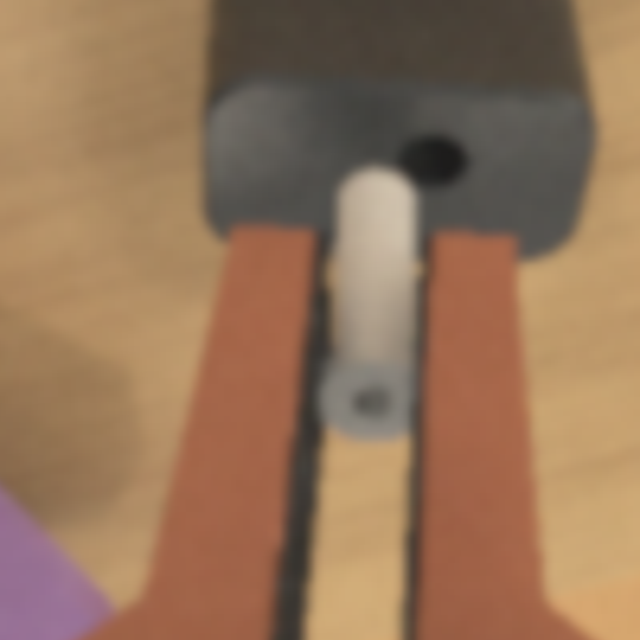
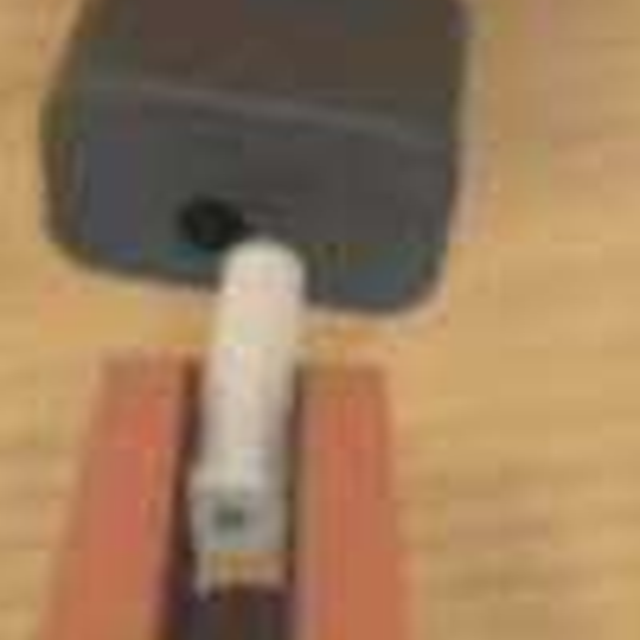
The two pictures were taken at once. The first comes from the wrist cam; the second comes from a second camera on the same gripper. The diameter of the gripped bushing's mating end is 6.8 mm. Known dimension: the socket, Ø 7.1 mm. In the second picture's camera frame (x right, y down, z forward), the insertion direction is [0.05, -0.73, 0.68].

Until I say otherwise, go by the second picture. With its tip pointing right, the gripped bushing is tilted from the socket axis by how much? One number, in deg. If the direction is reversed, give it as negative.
-3
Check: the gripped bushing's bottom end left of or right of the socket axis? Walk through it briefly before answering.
Tip at [265, 271], socket at [212, 226]
Gap along the axis ≈ 5.4 mm
Pushed straight in, it lands at [272, 233]
Its miss has a component of 60.5 px right
Scale that way ≈ 10.92 px/mm
Offset = 60.5 / 10.92 = 5.5 mm
Answer: right
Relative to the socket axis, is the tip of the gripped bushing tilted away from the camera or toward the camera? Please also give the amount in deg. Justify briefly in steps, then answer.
Tip at [265, 271]
20 mm back along its center line: [241, 447]
If it were straight, that would be at [234, 430]
The difference has a component of 16.3 px away from the camera
At about 8.23 px/mm, that's 16.3 / 8.23 = 2.0 mm
Its rear end leans asin(2.0 / 20) = 6° that way, so its tip points toward the camera
Answer: toward, 6 degrees
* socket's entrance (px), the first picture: [432, 162]
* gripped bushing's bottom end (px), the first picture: [375, 200]
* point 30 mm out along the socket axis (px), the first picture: [451, 400]
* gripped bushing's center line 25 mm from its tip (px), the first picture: [375, 383]
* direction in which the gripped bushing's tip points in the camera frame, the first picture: [-0.09, -0.66, 0.75]
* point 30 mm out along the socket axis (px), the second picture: [156, 464]
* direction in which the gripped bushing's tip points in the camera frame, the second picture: [0.03, -0.80, 0.60]
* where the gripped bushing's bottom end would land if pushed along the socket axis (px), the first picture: [374, 162]
